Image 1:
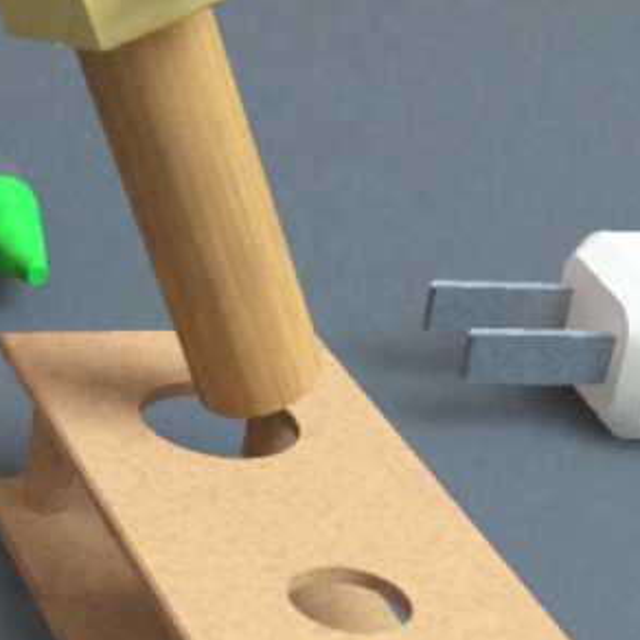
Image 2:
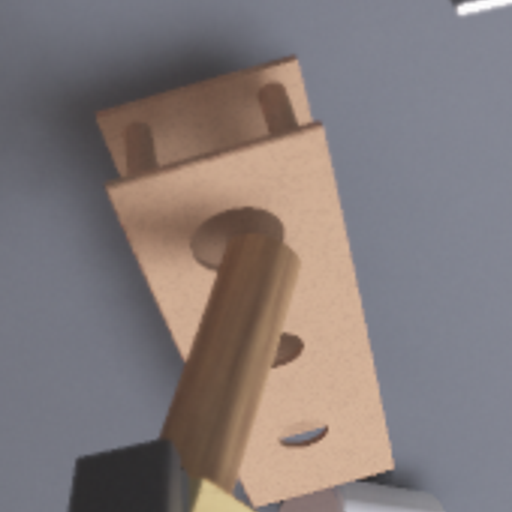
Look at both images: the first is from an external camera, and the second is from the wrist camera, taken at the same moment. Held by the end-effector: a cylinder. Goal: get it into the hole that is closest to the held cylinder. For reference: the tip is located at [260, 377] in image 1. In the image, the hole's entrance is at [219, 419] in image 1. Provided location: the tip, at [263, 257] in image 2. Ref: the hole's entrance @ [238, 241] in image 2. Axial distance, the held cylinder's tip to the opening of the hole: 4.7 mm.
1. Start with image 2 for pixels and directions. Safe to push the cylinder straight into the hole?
Not yet. Tilt the cylinder's tail end 27° to the right and 2° nearer to the camera, pivoting on its tip. Move the cylinder 3.3 mm to the left. Then guide it straight in.
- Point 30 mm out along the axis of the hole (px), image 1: [269, 133]
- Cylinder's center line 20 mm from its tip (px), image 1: [203, 209]
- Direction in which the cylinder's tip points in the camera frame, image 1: [0.27, 0.77, 0.57]
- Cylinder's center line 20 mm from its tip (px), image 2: [230, 360]
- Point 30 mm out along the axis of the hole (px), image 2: [274, 387]
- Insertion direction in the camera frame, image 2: [-0.15, -0.62, 0.77]
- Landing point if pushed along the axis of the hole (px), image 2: [257, 237]
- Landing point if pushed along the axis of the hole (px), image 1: [252, 420]

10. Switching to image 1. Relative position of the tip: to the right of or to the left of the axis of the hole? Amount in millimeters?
3.2 mm right
